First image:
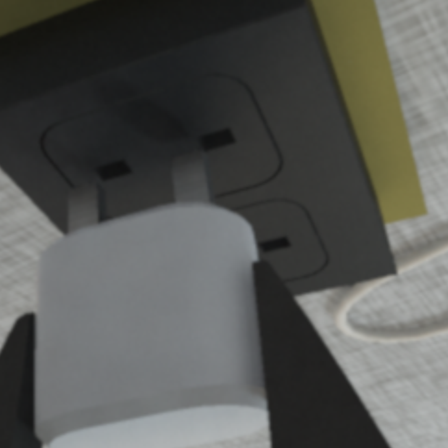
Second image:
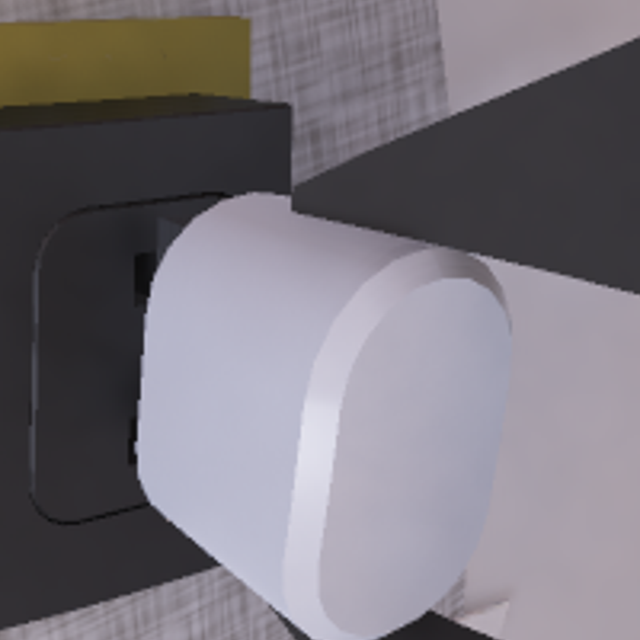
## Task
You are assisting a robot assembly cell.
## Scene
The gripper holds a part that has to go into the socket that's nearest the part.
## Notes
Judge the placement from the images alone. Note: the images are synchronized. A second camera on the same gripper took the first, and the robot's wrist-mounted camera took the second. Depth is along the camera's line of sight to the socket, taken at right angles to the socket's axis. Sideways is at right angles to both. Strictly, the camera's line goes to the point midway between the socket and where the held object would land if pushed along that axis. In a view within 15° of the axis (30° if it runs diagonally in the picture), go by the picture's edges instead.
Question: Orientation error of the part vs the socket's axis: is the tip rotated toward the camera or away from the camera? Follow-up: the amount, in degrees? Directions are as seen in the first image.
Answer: 6 deg toward
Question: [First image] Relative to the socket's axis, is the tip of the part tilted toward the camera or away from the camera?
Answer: toward
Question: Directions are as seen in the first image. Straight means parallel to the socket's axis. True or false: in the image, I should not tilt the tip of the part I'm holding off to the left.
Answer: True
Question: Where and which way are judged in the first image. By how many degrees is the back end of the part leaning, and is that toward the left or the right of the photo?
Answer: 4°, toward the right.
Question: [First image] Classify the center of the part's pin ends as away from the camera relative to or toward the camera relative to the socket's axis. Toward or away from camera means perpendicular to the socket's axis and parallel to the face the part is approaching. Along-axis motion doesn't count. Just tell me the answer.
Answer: away
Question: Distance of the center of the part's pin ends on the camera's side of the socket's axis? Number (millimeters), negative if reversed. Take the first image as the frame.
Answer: -1.7
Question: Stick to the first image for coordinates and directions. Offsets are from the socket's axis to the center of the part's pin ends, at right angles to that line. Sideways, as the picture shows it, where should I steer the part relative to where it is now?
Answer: Further right
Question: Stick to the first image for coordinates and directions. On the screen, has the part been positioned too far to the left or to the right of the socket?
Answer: It has been positioned too far to the left.
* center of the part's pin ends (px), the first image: [136, 172]
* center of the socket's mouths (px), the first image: [163, 155]
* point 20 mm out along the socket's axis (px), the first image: [165, 240]
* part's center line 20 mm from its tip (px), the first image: [144, 264]
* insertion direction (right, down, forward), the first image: [0.00, -0.76, 0.65]
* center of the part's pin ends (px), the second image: [164, 324]
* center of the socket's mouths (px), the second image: [146, 360]
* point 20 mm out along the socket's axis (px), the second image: [244, 404]
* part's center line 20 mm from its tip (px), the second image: [250, 372]
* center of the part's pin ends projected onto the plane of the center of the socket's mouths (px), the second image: [151, 319]
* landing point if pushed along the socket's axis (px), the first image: [136, 161]
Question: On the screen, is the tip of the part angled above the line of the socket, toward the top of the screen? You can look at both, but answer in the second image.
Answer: Yes
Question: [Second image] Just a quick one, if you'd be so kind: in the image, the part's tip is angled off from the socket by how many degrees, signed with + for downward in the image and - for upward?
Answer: -5°
